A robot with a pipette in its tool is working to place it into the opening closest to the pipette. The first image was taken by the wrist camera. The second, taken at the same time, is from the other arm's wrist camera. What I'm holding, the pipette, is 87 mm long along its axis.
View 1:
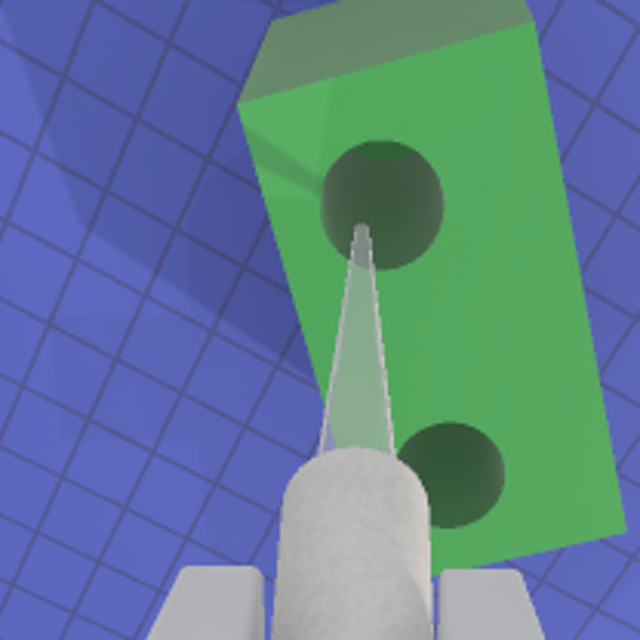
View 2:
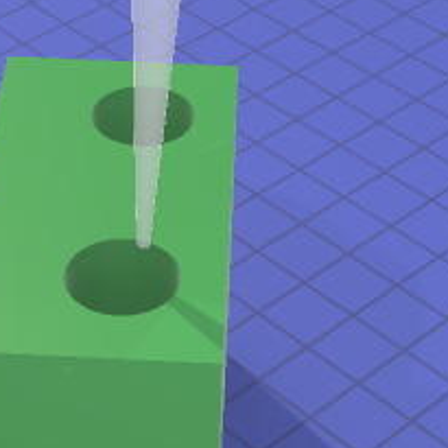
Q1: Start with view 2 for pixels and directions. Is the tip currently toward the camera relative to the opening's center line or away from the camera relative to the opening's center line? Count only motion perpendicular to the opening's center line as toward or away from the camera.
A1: away
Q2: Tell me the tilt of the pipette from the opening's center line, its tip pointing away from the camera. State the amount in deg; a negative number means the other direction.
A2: -9
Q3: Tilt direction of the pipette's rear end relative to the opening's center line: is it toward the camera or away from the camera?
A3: away
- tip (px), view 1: [362, 230]
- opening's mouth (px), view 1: [381, 206]
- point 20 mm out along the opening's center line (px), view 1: [379, 259]
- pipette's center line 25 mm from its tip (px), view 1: [359, 344]
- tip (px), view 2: [142, 244]
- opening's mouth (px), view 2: [122, 276]
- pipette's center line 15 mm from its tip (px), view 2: [149, 130]
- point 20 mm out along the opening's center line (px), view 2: [121, 139]
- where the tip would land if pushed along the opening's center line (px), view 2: [142, 272]
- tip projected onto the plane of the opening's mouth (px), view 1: [362, 219]
